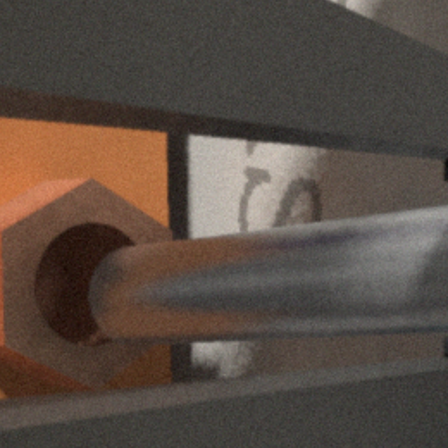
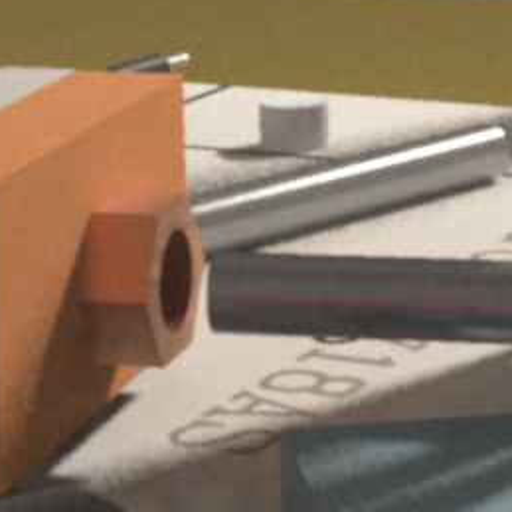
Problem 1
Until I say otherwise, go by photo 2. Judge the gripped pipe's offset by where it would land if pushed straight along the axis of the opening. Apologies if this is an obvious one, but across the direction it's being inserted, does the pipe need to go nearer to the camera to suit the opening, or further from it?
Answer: further
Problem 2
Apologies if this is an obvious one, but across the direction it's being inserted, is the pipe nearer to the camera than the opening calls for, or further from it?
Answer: nearer
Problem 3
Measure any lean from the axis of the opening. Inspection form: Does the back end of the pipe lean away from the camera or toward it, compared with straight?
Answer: The back end leans 4° away from the camera.
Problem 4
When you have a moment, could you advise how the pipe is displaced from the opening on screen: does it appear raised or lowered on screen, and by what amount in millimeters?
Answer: Lowered, 1.7 mm
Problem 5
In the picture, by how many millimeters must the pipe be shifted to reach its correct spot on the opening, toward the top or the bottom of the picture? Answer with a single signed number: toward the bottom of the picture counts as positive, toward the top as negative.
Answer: -1.7 mm
